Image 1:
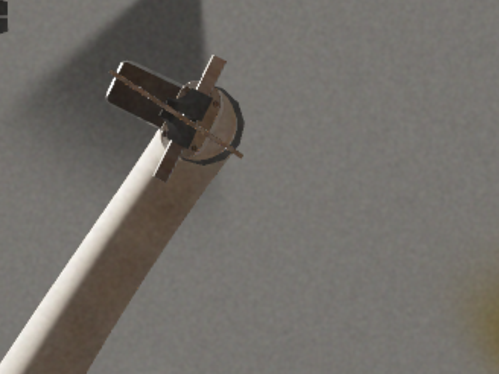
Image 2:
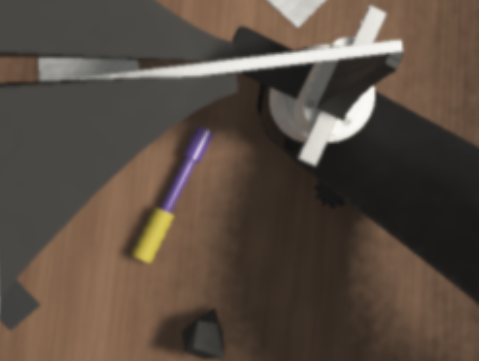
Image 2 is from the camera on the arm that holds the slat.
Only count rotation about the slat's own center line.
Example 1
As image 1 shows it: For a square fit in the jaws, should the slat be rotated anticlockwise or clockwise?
anticlockwise
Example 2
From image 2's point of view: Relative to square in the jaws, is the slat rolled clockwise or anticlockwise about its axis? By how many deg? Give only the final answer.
7 deg anticlockwise
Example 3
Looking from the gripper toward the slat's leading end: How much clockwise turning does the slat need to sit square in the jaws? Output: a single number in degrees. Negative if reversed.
7
